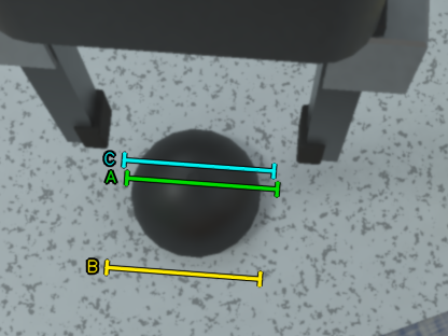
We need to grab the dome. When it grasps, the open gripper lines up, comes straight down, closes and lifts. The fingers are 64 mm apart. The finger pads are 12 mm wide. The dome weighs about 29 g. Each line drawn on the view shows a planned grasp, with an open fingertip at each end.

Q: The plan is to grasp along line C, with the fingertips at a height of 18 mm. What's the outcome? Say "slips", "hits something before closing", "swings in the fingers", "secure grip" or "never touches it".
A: slips
